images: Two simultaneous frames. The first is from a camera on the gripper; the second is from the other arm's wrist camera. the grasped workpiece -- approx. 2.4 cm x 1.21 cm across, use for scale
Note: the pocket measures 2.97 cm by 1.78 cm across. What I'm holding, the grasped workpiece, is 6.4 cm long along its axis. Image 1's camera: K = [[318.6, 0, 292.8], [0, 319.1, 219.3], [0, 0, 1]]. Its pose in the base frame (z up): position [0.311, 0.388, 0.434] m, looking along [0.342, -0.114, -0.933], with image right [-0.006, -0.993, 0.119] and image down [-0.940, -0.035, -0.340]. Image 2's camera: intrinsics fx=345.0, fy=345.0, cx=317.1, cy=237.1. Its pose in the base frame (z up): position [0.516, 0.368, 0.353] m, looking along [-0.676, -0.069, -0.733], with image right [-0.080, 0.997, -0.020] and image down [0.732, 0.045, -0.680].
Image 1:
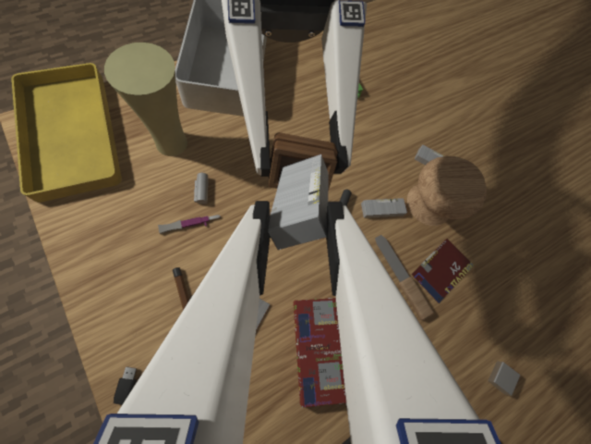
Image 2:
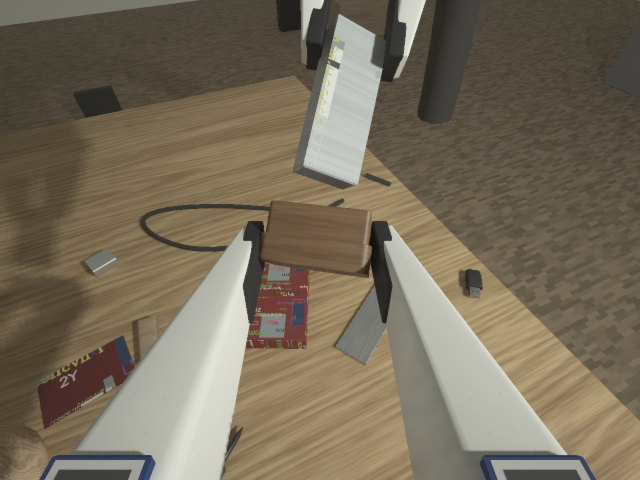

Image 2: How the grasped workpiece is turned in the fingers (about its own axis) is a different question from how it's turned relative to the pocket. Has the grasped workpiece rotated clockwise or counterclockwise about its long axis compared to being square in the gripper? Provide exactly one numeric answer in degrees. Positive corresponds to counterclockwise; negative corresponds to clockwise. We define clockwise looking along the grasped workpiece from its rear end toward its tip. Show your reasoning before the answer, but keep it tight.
Across its tip, its midline runs from (298, 169) to (348, 187)
Square in the fingers, that would run from (296, 172) to (352, 185)
So it's rolled about 22° counterclockwise
So: 22

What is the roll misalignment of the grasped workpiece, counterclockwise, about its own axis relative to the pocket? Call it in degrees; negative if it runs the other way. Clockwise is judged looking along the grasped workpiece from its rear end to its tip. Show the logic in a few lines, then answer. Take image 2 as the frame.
Across its tip, its midline runs from (298, 169) to (348, 187)
Matched to the pocket, that would run from (297, 174) to (352, 183)
So it's rolled about 33° counterclockwise
So: 33

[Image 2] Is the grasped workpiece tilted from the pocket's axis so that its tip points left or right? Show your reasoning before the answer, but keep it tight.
Tip at (324, 179)
50 mm back along its center line: (350, 66)
If it were straight, that would be at (341, 65)
The difference has a component of 8.9 px right
At about 2.38 px/mm, that's 8.9 / 2.38 = 3.7 mm
Its rear end leans asin(3.7 / 50) = 4° that way, so its tip points left
So: left

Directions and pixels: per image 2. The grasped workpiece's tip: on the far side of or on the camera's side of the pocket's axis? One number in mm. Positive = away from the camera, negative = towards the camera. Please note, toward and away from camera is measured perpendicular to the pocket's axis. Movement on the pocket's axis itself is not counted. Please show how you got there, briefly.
Image 2: tip at (324, 179), pocket at (324, 213)
Image 1: tip at (305, 169), pocket at (301, 174)
Let g be the gap along the axis, d the offset away from image 2's camera, and s the offset to the right in image 2
s ≈ -1.9 mm
In image 2 it looks 13.6 mm out along the axis: 0.98 g - 0.21 d = 13.6
In image 1 it looks -2.6 mm out along the axis: 0.46 g + 0.89 d - 0.04 s = -2.6
Solving: g = 11.9 mm, d = -9.2 mm
So: -9.2
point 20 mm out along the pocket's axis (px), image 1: (302, 189)
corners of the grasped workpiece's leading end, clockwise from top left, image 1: (284, 167), (320, 155), (326, 171), (291, 183)
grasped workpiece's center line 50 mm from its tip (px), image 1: (299, 215)
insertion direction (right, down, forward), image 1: [0.02, -0.58, 0.82]
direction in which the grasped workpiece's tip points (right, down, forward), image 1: [0.09, -0.56, 0.82]
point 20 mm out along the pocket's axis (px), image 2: (330, 168)
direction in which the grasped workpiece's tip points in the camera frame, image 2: [-0.22, 0.97, -0.12]
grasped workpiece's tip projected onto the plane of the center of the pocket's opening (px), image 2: (320, 207)
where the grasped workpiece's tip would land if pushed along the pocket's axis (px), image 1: (305, 161)
